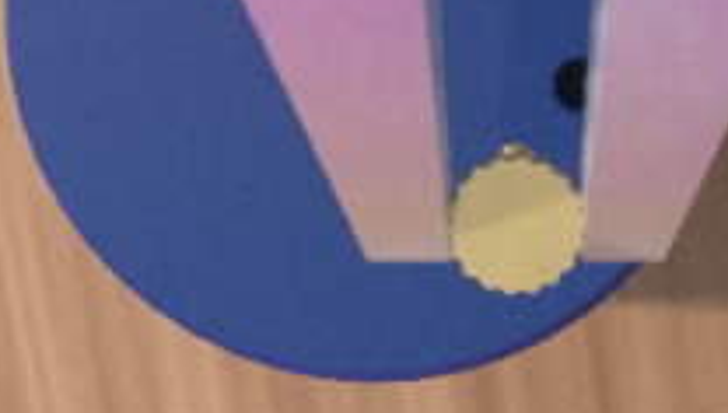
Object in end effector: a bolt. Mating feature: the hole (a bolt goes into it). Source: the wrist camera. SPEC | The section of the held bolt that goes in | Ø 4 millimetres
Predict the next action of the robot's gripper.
Move the bolt 6.7 mm right and 2.4 mm up in the image. Then push it straight in.

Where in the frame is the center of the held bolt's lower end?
(516, 167)

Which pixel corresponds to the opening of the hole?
(581, 85)

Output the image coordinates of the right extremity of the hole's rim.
(608, 85)

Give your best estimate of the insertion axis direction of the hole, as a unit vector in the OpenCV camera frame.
[0.00, -0.17, 0.99]

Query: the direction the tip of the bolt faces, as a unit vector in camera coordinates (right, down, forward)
[0.00, -0.17, 0.99]

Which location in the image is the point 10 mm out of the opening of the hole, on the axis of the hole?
(584, 96)

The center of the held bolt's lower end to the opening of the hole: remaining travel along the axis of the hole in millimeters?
Unclear when looking along the axis: probably 29 to 49 mm. A side view would settle it.

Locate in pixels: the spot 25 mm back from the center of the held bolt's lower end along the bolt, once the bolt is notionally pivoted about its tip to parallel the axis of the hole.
(516, 223)

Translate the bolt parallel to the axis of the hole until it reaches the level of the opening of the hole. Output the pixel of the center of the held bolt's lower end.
(516, 107)

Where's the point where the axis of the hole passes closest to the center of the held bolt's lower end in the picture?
(597, 139)

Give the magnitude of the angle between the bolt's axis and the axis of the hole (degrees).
0 deg
